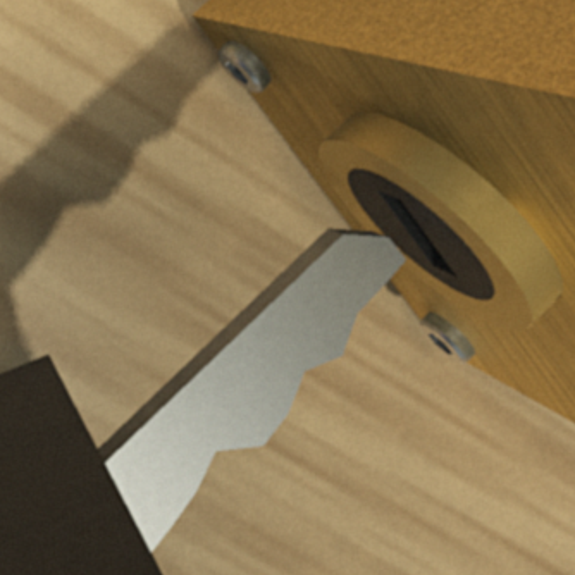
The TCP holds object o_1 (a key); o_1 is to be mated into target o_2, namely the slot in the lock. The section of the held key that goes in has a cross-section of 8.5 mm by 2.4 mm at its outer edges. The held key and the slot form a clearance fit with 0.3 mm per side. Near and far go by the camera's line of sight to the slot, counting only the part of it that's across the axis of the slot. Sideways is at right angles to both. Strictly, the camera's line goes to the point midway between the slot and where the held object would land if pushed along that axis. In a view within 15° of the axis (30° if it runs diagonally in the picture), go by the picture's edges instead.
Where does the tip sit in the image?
(389, 245)
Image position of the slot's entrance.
(417, 233)
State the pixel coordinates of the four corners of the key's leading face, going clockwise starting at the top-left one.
(372, 231), (388, 237), (406, 259), (389, 252)
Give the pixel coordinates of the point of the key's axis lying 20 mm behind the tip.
(225, 403)
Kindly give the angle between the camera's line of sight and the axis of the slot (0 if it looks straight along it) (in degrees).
72.6
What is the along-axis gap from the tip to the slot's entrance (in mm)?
2.2
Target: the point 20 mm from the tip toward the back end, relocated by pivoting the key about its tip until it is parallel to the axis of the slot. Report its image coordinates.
(227, 405)
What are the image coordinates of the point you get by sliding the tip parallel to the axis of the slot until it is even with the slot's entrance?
(406, 228)
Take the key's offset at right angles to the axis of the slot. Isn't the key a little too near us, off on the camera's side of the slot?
No
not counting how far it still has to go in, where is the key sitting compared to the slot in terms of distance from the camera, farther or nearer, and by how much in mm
farther, 1.0 mm
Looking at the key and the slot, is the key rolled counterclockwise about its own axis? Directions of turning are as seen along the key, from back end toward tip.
yes
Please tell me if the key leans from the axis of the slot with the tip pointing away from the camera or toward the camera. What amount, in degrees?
0.2 degrees toward
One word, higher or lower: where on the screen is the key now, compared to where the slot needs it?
higher
